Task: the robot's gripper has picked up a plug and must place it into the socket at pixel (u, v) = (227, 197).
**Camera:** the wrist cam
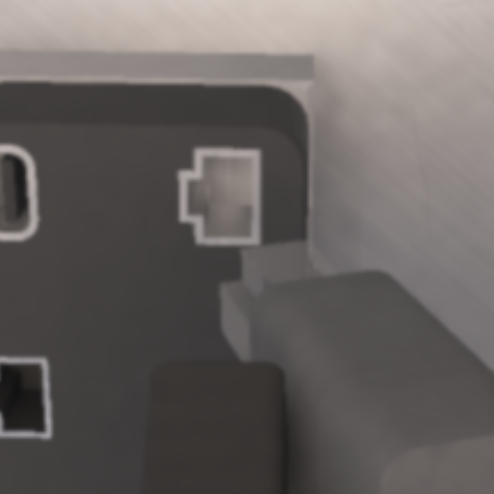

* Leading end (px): (275, 299)
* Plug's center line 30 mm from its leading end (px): (389, 444)
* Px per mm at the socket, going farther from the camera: 6.7
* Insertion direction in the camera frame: [0.04, -0.37, 0.93]
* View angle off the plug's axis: 28°
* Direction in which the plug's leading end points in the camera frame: [-0.27, -0.36, 0.89]
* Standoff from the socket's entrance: 56 mm
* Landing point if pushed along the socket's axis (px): (285, 144)
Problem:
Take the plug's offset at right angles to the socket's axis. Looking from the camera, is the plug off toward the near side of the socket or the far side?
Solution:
Near side
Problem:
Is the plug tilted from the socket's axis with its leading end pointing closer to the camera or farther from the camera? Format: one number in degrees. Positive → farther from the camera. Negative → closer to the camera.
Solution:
3
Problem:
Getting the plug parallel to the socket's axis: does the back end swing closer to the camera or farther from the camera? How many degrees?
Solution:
Farther, 3°
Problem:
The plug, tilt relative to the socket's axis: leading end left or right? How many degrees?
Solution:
Left, 18°
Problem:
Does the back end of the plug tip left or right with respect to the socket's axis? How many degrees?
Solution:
Right, 18°
